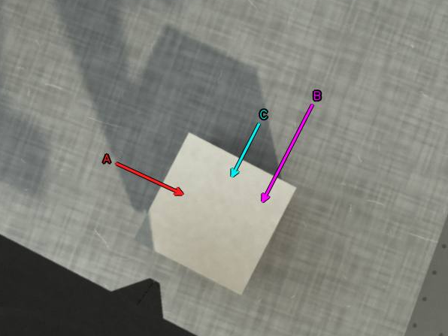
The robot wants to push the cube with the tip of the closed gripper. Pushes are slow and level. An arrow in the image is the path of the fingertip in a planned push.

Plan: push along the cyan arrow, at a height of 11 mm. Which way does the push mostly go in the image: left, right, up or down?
down

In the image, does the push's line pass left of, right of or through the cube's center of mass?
Through it

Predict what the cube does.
It slides along with almost no turn.
